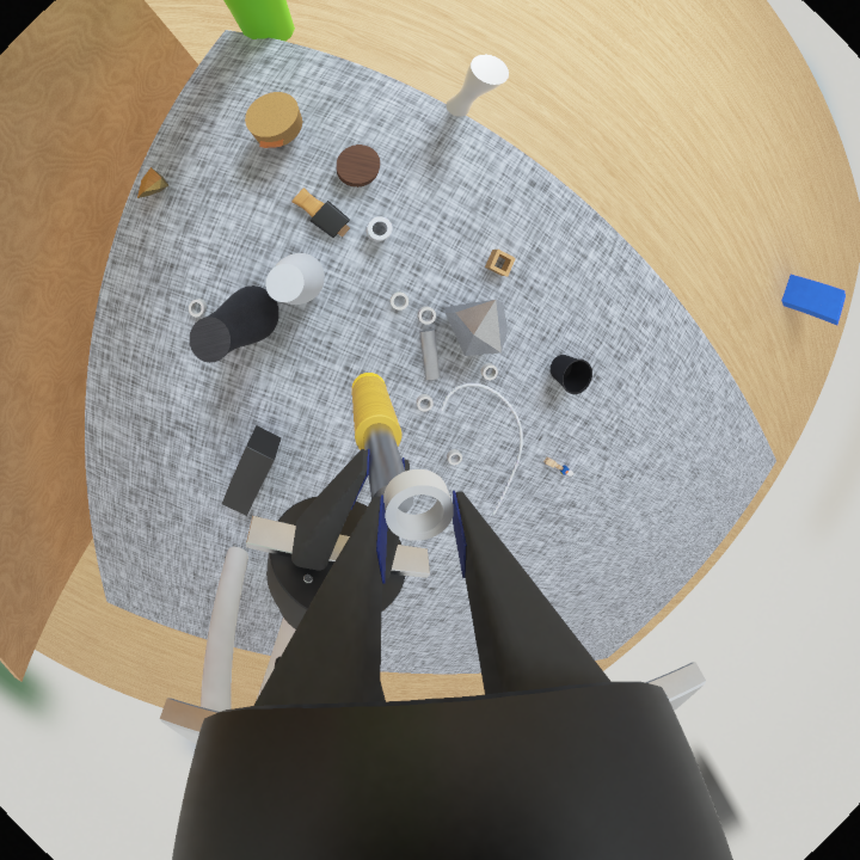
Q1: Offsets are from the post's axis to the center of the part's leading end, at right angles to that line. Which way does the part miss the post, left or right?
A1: right
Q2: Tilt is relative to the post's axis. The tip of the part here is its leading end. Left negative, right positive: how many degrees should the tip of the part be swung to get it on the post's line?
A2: -3.1°
